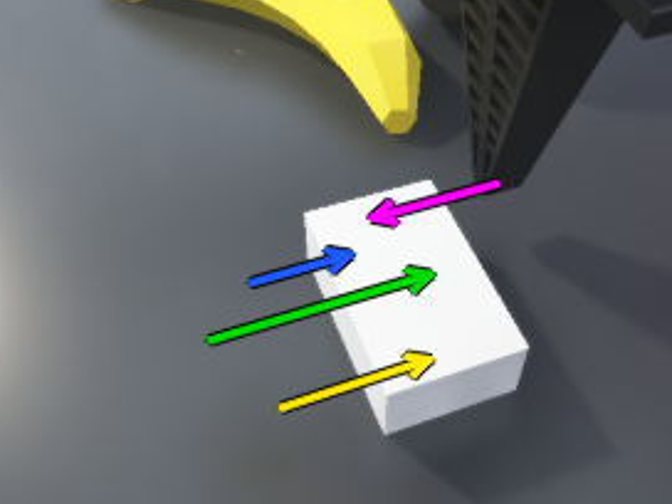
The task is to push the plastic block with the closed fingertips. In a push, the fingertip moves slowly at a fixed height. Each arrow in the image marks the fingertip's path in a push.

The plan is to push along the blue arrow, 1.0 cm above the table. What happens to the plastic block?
It slides, and turns clockwise by about 20° (seen from above).
